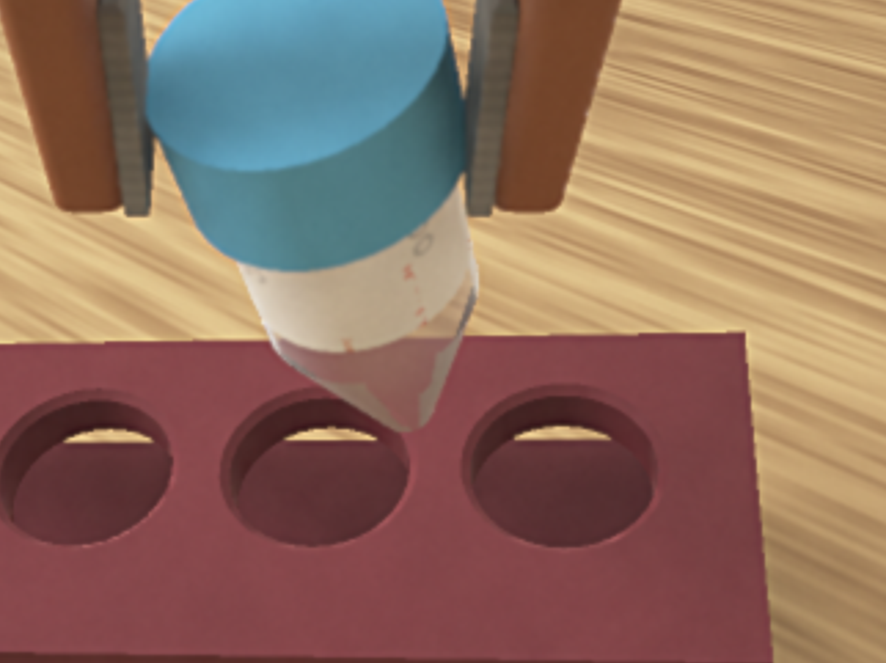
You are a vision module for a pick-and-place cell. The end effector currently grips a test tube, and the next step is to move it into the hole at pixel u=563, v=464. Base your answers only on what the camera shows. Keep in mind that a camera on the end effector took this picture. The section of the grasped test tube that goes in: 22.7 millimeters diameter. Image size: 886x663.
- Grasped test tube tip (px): (408, 412)
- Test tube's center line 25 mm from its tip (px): (360, 266)
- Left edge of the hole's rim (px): (469, 467)
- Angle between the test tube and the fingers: 14 deg
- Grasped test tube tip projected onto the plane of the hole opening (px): (416, 498)

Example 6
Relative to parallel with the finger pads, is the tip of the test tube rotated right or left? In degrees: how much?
14 deg right

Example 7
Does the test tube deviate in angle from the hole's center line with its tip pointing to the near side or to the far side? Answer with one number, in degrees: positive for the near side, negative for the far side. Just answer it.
-1

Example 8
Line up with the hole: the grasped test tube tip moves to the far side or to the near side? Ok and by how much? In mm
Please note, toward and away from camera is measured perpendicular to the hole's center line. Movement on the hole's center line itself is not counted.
4.5 mm to the far side

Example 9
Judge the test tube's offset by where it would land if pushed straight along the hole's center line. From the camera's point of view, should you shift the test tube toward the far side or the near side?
The far side
